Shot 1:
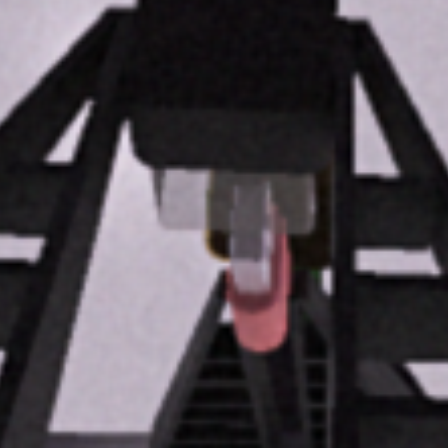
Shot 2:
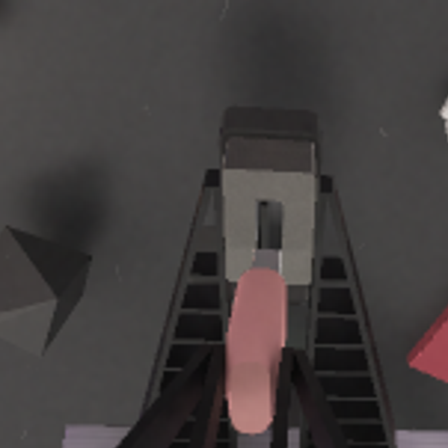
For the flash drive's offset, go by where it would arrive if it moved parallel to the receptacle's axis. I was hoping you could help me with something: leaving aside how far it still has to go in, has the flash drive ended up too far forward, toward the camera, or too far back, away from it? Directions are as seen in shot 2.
forward

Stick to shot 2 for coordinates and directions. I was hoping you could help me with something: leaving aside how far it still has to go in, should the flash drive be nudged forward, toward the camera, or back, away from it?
back

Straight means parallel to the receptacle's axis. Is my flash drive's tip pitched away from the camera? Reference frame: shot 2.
Yes.

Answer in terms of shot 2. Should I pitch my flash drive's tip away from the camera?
No.

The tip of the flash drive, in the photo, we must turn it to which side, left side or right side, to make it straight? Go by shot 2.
left
